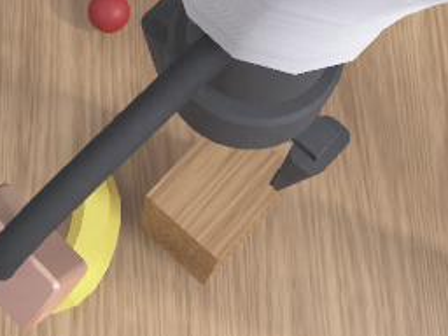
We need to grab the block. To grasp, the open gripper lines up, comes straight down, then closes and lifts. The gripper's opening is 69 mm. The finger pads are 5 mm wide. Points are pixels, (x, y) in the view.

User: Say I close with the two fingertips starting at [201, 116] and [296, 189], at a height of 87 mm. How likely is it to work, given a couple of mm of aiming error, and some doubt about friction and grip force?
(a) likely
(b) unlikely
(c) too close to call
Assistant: b
